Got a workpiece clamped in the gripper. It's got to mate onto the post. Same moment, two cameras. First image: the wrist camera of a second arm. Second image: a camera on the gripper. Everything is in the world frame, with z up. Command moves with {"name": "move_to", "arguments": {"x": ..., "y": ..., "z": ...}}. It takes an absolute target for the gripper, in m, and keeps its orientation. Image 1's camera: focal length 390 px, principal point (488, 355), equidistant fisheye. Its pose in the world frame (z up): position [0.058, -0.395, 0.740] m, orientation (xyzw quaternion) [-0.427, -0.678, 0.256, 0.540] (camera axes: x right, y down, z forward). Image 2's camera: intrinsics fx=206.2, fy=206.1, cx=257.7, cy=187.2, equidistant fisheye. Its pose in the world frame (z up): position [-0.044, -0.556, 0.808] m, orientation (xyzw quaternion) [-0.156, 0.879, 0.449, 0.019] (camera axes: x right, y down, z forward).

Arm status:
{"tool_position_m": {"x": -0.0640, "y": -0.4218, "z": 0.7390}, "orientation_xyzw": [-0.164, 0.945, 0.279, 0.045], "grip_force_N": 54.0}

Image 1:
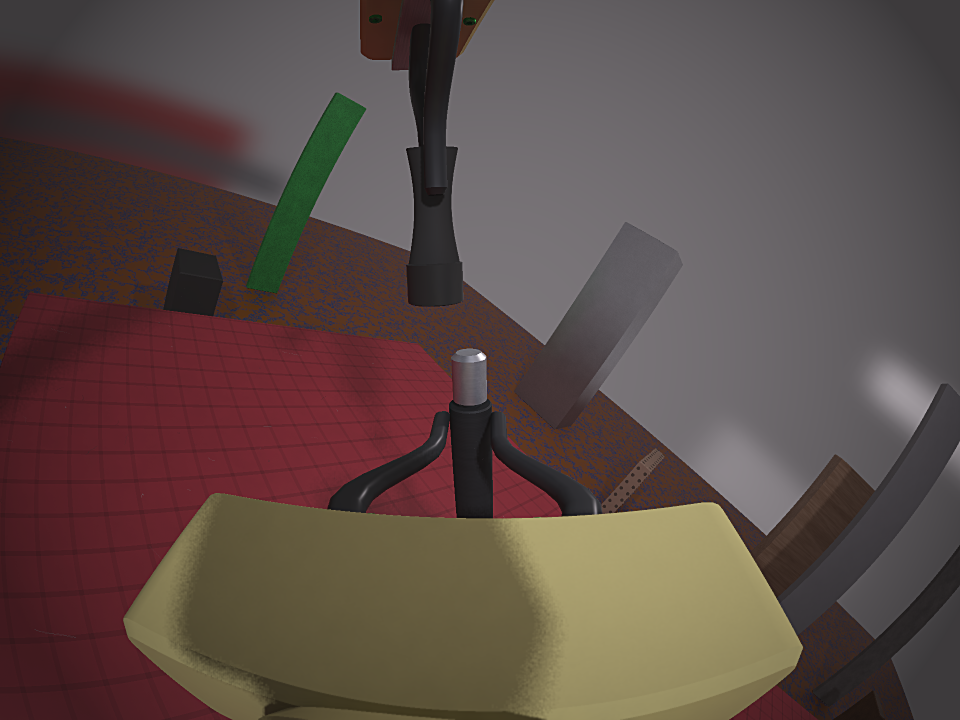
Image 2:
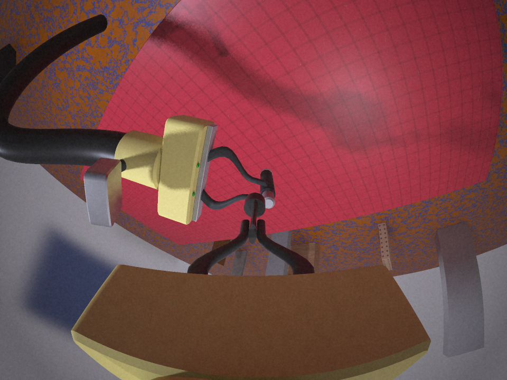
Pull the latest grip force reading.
54.0 N
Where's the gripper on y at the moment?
-0.4218
